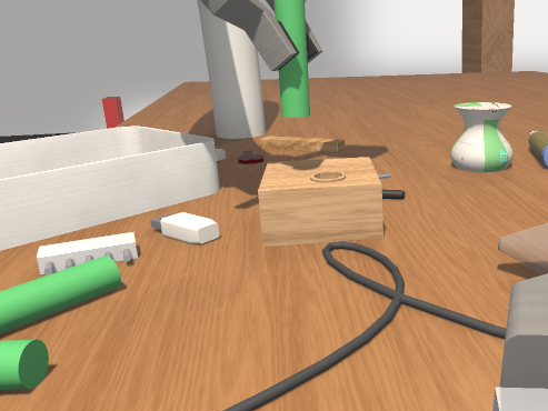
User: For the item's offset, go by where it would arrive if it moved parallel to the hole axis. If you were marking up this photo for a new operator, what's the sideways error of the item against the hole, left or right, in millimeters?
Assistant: Left, 14.6 mm
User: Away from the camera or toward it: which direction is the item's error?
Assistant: Away from the camera.
